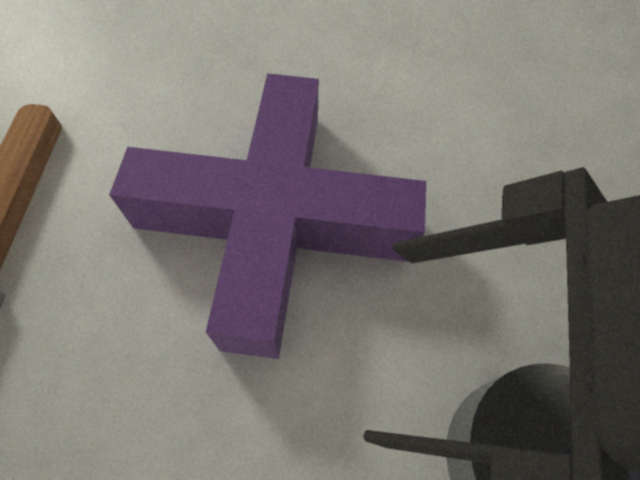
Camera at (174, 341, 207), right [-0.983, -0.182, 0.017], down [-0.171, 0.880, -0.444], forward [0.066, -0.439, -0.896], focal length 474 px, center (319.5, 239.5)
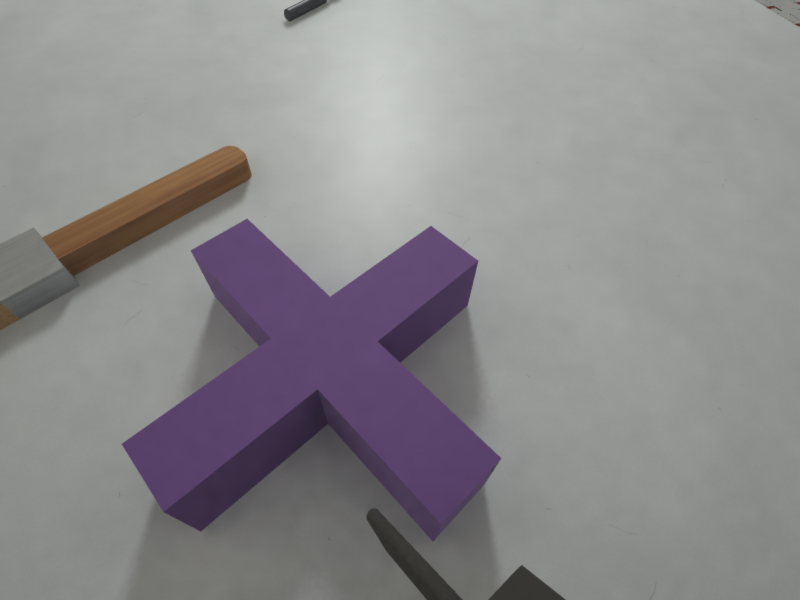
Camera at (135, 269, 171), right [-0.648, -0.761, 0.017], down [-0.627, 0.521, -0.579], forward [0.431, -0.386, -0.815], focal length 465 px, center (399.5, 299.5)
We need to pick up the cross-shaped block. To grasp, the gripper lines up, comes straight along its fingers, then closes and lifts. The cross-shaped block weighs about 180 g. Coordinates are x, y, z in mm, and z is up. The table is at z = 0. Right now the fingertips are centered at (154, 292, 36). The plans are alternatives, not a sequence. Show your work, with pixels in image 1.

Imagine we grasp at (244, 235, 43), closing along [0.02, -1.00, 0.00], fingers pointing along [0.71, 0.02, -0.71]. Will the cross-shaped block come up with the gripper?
Open fingertips: (170, 232) and (214, 103)
Their height above the table: 43 mm
Way in: clear.
Between the pads: nothing. They close 10 mm short of it.
Answer: No

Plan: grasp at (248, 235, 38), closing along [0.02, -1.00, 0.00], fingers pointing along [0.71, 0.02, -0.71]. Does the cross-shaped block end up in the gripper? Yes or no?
Open fingertips: (164, 236) and (208, 109)
Their height above the table: 38 mm
Way in: clear.
Between the pads: nothing. They close 2 mm to the side of it.
Answer: No

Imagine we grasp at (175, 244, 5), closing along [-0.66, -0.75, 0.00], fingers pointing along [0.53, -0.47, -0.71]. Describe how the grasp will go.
Open fingertips: (292, 288) and (400, 211)
Their height above the table: 5 mm
Way in: a finger hits the cross-shaped block at (421, 205).
Answer: A finger hits the cross-shaped block on the way in.

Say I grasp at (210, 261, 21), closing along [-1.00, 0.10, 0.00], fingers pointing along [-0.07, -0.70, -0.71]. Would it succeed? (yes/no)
Open fingertips: (193, 235) and (338, 275)
Their height above the table: 21 mm
Way in: clear.
The fingers overlap it by 22 mm from their tips.
Width at the pads: 29 mm
Once gripped, the pads press on it head-on.
Weight: about 180 g
Center of mass: (272, 205)
The pads can hold that.
Answer: yes

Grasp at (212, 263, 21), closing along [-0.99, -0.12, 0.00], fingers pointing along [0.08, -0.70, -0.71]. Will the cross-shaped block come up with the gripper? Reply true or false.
Open fingertips: (182, 253) and (336, 263)
Their height above the table: 21 mm
Way in: clear.
The fingers overlap it by 22 mm from their tips.
Width at the pads: 26 mm
Once gripped, the pads press on it head-on.
Weight: about 180 g
Center of mass: (272, 205)
The pads can hold that.
Answer: true
